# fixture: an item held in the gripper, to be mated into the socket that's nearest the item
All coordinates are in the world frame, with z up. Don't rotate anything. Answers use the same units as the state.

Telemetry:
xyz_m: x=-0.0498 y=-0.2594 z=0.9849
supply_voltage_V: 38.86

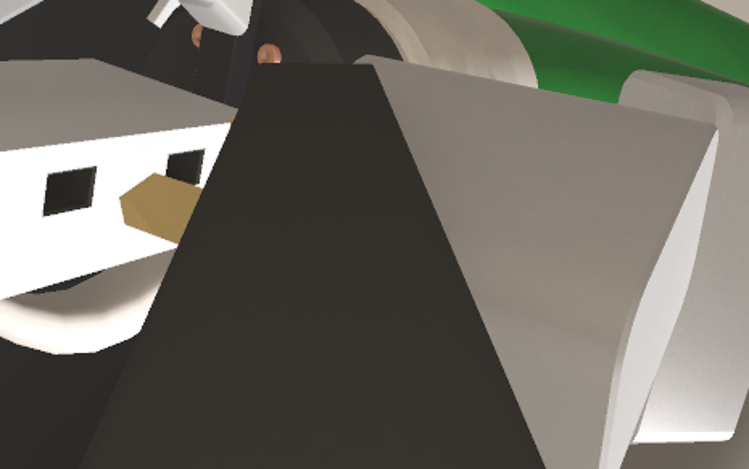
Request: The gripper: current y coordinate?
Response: -0.2594 m
